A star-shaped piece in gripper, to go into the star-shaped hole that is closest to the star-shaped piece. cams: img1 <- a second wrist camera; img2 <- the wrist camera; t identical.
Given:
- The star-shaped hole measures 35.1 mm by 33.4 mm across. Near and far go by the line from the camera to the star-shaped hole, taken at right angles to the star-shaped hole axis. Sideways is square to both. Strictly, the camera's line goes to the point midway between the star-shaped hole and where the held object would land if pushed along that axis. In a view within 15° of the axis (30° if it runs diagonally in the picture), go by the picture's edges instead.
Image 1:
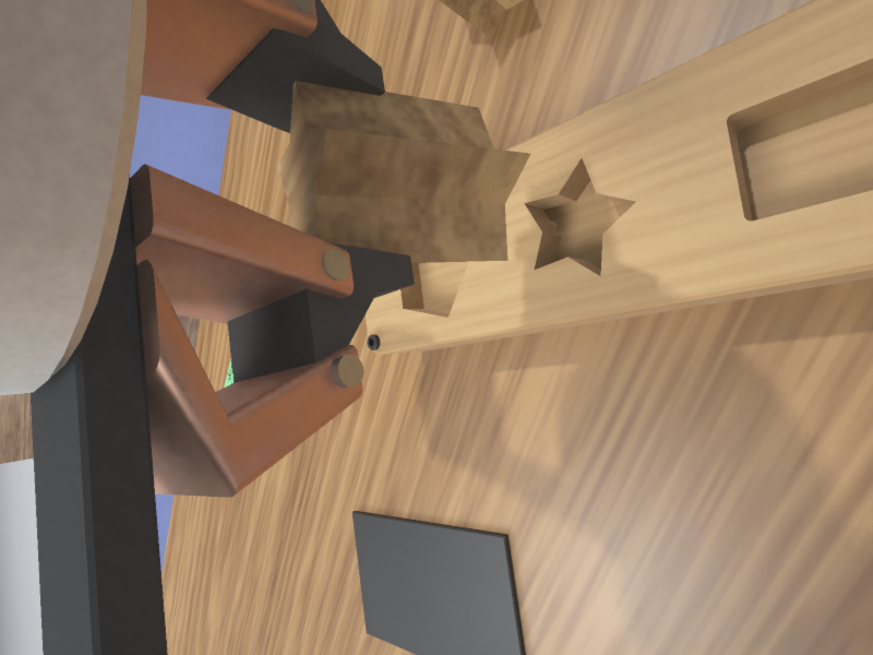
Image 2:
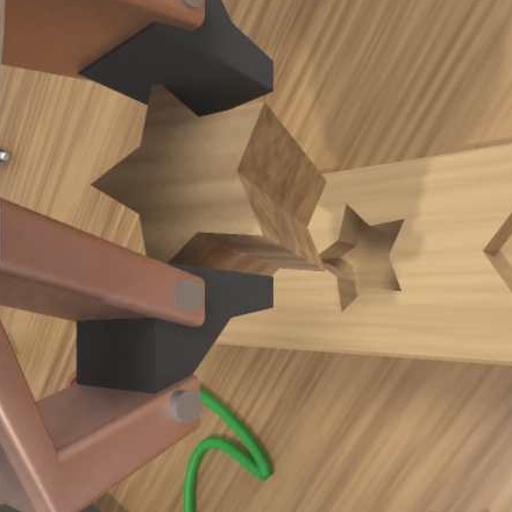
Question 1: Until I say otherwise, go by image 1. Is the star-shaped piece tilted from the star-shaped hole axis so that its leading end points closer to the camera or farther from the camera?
closer

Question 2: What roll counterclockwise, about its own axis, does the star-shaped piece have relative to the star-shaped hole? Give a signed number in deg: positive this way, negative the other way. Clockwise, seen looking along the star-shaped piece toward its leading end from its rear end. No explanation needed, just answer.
3

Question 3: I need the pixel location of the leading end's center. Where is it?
(478, 193)

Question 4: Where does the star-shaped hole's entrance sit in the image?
(572, 222)

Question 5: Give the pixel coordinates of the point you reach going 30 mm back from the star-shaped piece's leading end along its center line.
(349, 185)

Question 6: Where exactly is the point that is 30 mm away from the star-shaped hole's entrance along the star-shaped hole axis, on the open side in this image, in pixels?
(516, 204)

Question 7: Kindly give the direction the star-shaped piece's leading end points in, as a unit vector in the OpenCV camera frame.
[0.86, -0.09, 0.50]

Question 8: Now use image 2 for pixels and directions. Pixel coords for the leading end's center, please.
(267, 229)

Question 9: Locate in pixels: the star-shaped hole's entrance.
(359, 257)

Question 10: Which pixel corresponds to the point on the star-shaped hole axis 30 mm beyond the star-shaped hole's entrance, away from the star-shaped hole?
(305, 241)

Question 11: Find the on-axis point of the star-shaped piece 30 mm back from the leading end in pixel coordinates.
(208, 192)

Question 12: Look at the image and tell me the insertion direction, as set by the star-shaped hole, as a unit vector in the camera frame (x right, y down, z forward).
[0.56, 0.01, 0.83]

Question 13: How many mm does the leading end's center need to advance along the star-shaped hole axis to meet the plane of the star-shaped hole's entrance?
45.6 mm

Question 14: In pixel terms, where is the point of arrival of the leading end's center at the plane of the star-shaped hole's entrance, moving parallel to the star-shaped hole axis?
(359, 256)

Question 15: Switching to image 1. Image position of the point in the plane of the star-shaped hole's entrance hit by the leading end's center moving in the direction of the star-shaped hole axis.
(572, 223)

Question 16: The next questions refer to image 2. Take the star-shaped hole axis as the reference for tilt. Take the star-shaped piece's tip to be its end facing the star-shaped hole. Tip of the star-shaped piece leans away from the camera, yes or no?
Yes

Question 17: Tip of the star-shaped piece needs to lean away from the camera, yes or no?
No
